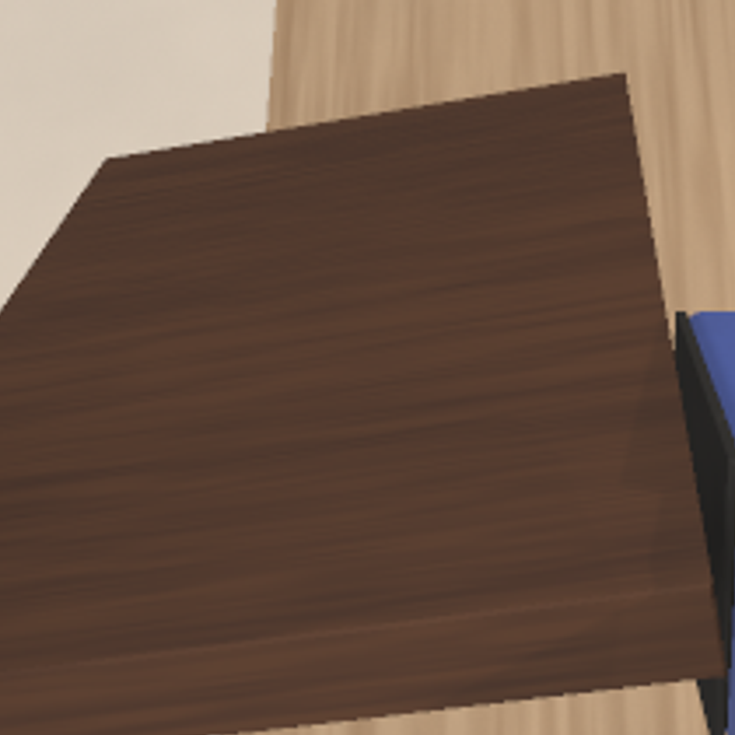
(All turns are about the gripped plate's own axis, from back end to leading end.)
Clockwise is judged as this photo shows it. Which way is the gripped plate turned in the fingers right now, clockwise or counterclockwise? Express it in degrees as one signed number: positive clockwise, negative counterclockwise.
-11

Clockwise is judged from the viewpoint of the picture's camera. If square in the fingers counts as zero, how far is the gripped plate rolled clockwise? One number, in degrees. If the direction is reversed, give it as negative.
-11

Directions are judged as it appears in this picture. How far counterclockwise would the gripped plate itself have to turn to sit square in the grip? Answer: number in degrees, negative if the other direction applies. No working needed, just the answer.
-11
